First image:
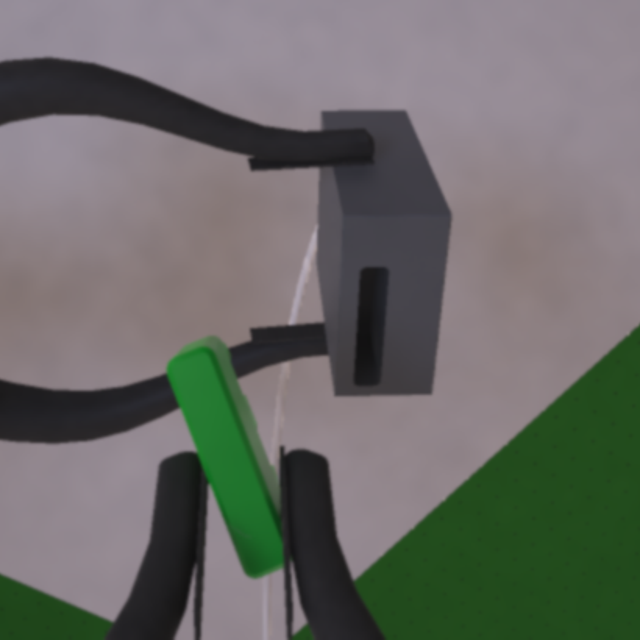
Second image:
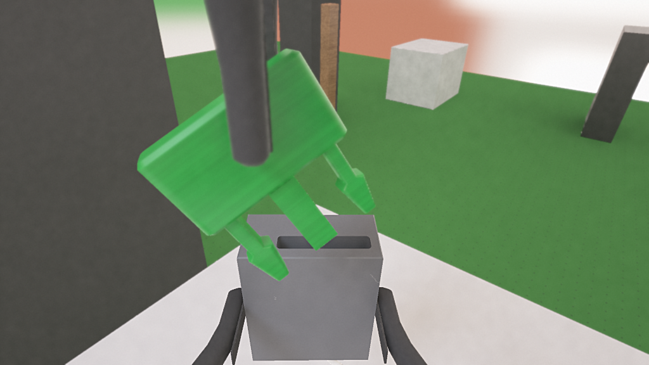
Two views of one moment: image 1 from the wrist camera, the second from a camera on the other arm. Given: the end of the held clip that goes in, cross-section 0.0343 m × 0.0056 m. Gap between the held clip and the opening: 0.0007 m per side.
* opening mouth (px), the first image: (370, 328)
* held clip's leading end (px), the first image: (239, 414)
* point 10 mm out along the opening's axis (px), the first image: (376, 354)
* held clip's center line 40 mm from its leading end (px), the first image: (229, 459)
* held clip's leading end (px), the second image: (324, 237)
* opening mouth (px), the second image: (324, 242)
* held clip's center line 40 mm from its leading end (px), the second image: (223, 113)
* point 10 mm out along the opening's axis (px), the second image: (324, 221)
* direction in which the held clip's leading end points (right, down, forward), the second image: [0.50, 0.71, 0.50]
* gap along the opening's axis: 31.3 mm
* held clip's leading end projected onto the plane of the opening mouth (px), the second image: (322, 315)
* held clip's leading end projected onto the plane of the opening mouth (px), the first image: (240, 327)
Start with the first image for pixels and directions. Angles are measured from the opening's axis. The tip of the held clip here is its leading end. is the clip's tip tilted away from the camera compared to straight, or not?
yes
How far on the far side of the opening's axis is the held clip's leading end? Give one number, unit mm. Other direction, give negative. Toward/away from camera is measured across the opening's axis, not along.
-4.5
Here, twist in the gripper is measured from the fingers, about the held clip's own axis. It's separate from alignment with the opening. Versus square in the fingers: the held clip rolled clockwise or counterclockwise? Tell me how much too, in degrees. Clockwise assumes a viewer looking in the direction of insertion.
counterclockwise, 21°
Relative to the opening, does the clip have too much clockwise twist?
No.
